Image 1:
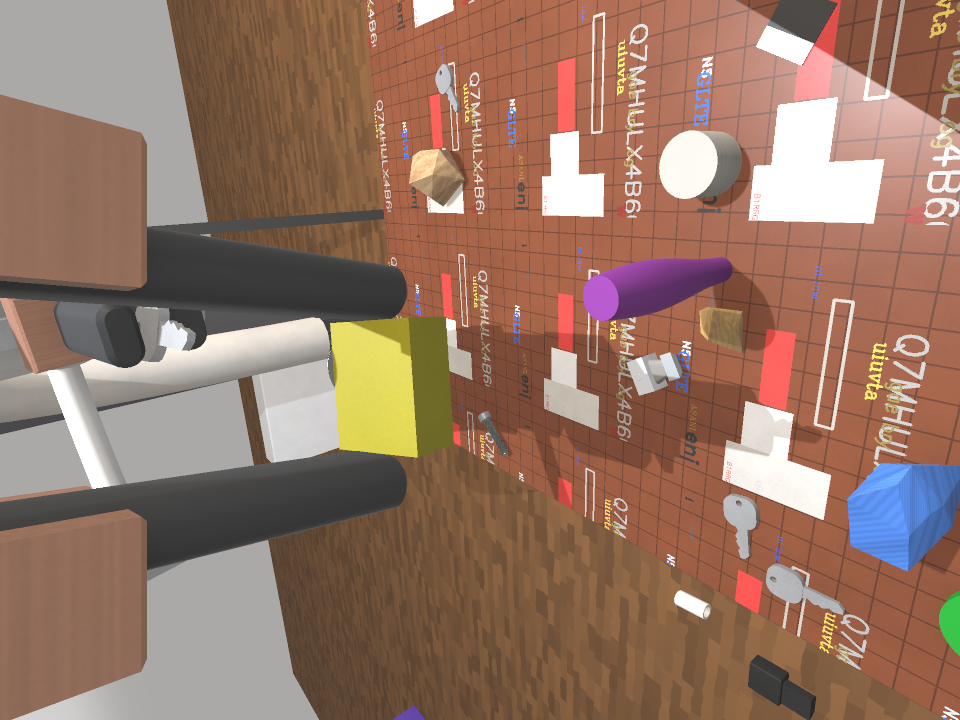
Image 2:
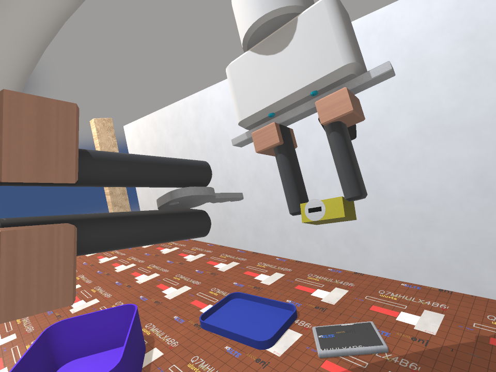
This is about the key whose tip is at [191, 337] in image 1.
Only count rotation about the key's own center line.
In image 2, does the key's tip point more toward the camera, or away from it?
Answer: away

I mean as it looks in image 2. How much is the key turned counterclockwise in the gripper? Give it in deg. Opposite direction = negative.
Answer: 20

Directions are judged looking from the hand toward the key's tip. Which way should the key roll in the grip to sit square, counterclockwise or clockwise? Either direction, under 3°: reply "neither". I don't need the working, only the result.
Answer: clockwise
